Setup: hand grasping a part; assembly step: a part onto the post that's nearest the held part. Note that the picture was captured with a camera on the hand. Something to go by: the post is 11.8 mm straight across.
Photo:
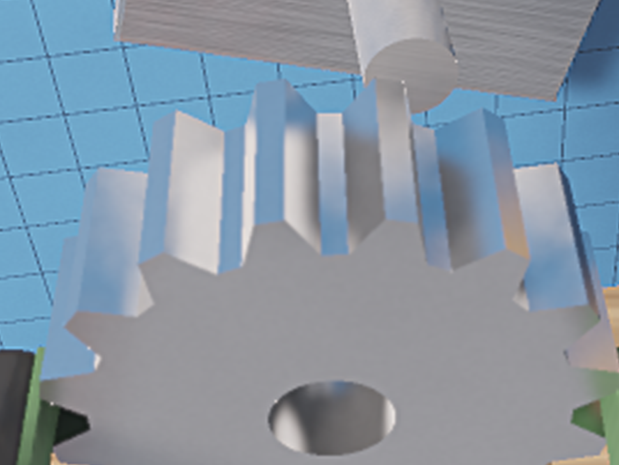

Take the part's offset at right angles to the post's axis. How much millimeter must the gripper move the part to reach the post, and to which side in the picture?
13.4 mm to the right
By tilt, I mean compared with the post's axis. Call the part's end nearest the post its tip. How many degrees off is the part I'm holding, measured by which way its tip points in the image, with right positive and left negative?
4°
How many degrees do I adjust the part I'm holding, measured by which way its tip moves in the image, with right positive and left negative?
-4°
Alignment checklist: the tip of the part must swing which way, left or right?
left
